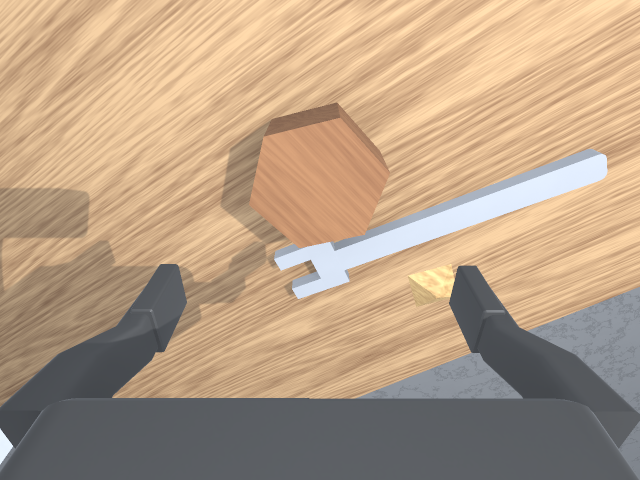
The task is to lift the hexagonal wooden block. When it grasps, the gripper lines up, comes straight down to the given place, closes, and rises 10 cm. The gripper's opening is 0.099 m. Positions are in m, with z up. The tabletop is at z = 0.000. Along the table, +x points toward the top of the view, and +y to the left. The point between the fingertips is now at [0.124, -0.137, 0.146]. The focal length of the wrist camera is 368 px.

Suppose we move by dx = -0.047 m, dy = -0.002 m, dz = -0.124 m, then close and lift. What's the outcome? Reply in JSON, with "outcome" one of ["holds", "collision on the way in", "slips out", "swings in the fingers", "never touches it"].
{"outcome": "slips out"}

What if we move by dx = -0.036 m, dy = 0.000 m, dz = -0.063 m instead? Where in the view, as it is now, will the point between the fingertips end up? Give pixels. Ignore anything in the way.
[318, 265]

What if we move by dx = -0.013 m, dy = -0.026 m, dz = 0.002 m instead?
[386, 313]

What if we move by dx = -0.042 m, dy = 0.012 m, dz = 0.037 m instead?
[283, 451]

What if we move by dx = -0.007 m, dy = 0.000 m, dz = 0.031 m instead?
[318, 366]

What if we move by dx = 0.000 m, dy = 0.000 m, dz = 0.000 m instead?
[318, 284]

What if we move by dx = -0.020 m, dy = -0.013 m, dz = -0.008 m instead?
[350, 311]

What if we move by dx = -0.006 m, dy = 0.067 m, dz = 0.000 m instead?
[140, 297]

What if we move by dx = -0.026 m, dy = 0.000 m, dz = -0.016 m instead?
[318, 308]
